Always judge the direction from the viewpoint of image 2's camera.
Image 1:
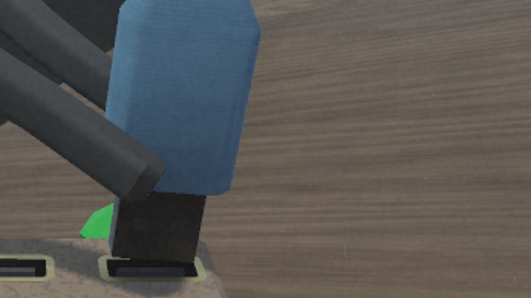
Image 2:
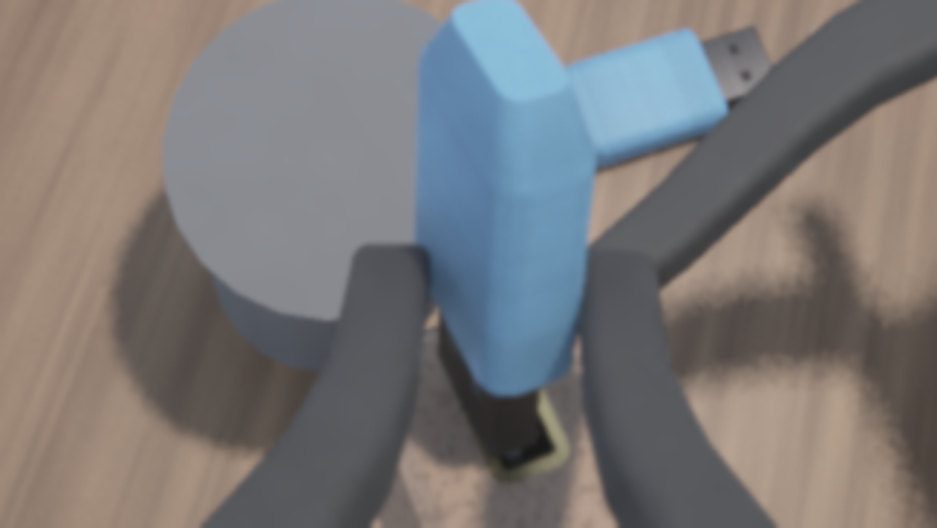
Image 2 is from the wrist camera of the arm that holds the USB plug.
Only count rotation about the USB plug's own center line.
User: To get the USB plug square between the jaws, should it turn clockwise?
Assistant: Yes
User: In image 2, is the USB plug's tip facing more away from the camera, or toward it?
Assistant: Away
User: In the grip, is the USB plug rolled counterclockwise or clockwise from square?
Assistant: Counterclockwise
